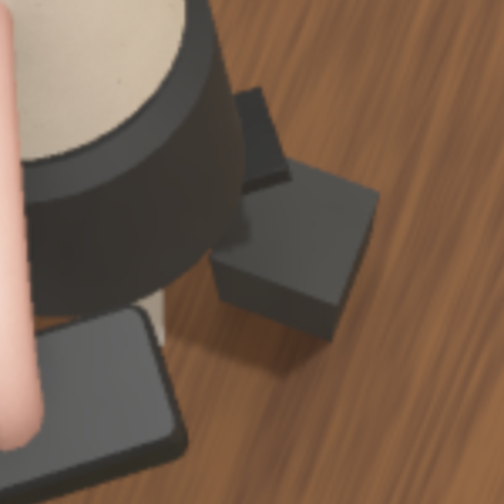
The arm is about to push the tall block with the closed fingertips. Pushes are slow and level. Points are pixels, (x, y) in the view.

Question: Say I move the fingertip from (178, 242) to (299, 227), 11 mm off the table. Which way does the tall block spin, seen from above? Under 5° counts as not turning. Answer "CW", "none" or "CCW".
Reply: CW
